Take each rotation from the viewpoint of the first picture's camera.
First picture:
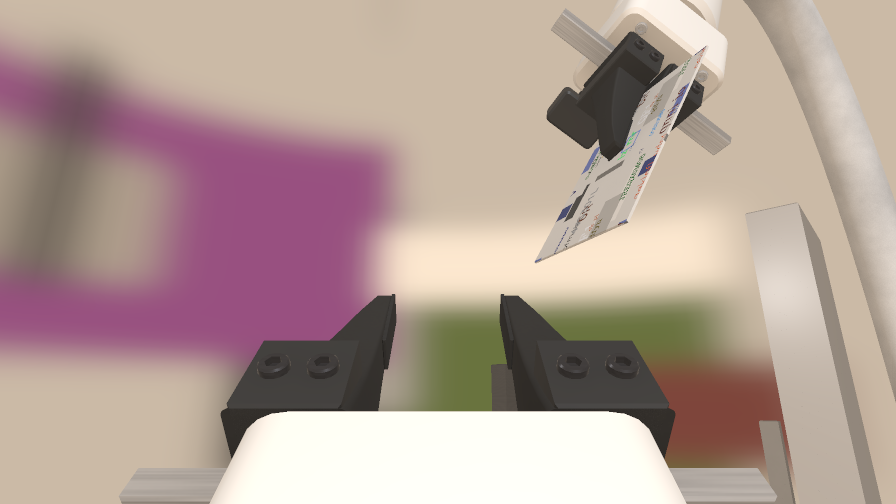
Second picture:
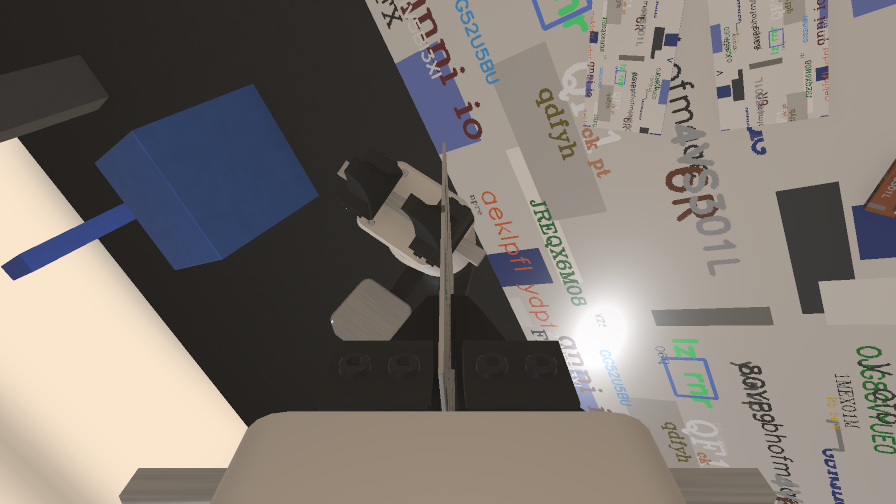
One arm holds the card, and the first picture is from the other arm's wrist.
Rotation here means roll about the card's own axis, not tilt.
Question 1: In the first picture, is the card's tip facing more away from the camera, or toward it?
Toward
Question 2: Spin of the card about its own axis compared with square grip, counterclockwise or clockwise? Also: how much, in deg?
Clockwise, 2.9°
